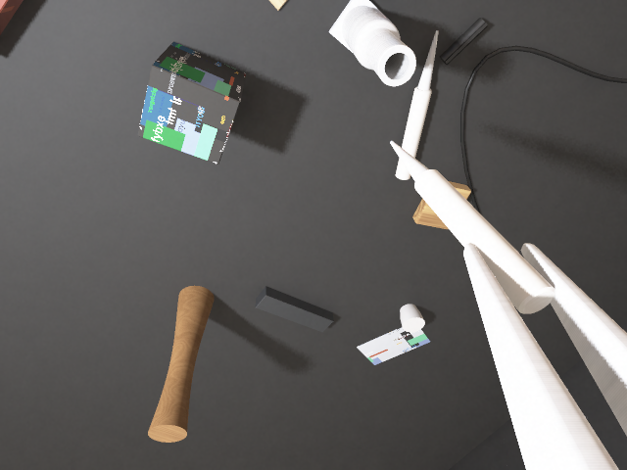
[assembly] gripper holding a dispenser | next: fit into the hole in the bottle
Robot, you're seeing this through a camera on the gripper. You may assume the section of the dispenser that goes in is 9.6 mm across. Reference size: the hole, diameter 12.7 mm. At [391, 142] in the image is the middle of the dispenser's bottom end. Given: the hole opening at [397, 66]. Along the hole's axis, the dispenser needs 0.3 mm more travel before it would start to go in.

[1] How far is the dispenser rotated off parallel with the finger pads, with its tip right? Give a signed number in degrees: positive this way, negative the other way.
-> -16.0
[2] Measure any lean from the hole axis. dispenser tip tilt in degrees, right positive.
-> -11.1
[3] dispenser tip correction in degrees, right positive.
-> 11.1
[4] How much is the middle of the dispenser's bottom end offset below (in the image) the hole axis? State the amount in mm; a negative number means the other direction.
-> +39.7
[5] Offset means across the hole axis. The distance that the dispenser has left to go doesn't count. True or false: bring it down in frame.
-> False
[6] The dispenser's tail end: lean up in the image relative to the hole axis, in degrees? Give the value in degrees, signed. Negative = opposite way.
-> -3.0
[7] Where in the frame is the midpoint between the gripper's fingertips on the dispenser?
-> [497, 247]
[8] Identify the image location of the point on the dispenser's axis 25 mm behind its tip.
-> [412, 164]
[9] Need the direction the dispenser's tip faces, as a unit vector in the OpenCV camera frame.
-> [-0.28, -0.64, 0.72]
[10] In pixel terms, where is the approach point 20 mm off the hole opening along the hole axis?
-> [408, 78]
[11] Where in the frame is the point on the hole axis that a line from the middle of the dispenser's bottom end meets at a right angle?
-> [397, 66]
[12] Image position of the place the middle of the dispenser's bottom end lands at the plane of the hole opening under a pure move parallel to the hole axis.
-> [391, 141]
